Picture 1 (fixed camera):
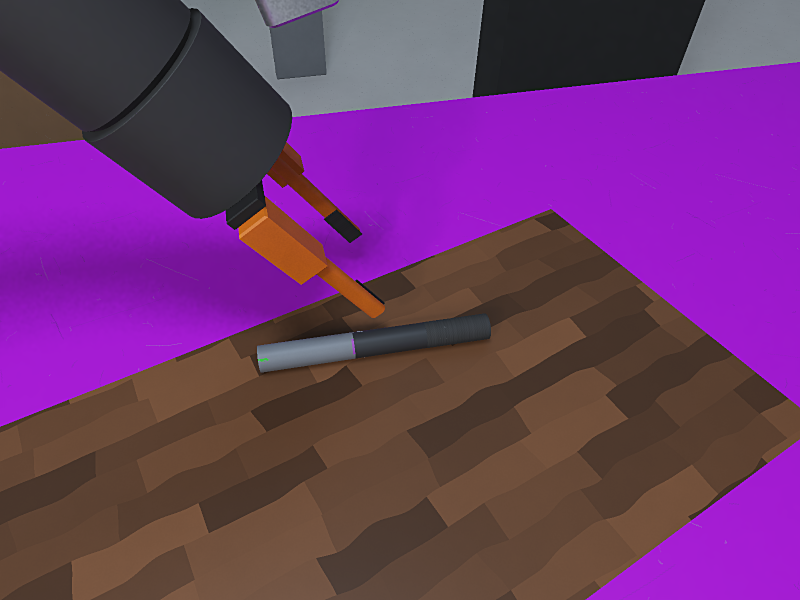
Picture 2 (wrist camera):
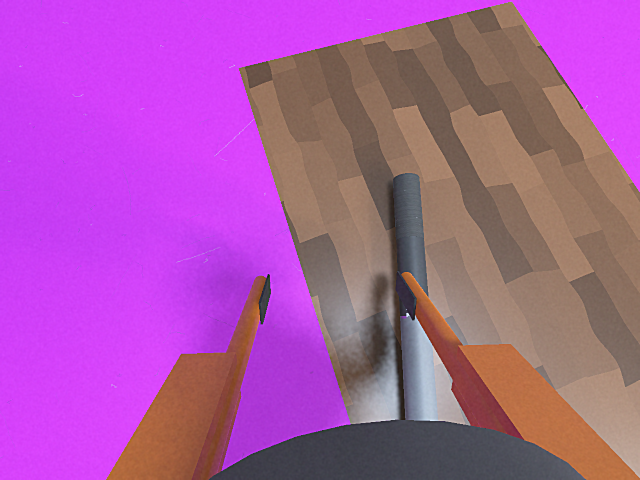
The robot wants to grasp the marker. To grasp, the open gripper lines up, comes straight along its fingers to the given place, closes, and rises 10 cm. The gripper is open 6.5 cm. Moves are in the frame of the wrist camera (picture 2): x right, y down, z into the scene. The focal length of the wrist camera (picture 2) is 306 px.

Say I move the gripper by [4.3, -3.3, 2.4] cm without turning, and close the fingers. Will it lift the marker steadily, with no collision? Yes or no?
Yes

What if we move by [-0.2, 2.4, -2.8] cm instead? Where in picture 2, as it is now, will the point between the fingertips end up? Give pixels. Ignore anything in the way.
[330, 348]
